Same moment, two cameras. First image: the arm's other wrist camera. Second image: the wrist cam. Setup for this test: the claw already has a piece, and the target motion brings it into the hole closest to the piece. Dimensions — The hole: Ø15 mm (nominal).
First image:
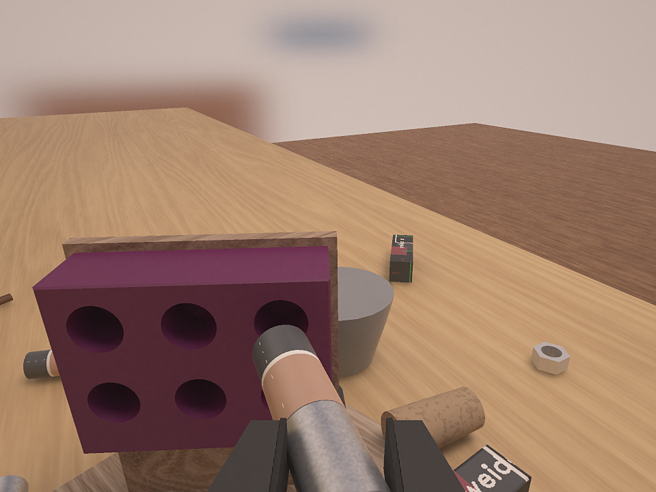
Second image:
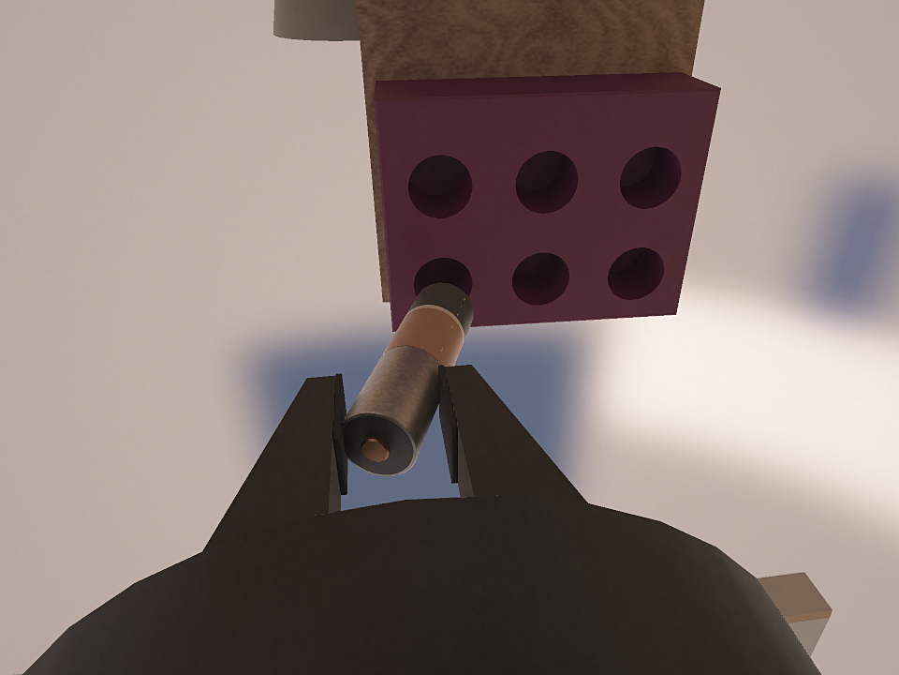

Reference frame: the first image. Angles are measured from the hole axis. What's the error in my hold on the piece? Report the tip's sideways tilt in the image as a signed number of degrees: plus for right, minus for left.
-18°
